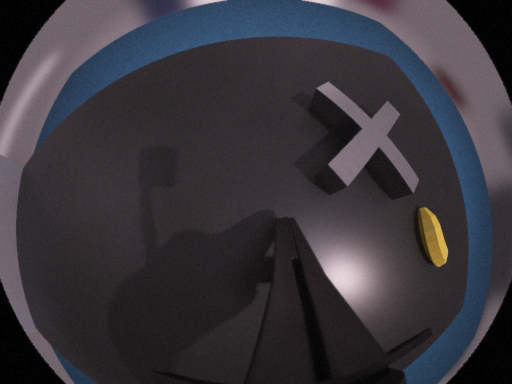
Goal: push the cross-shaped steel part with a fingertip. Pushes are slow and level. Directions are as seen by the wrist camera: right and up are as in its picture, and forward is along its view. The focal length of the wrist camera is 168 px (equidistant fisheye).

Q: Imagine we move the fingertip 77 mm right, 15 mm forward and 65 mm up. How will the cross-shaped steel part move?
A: It slides along with almost no turn.

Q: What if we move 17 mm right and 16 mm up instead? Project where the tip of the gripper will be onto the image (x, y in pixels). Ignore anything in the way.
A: [305, 204]

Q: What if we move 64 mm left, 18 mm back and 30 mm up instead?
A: [195, 185]
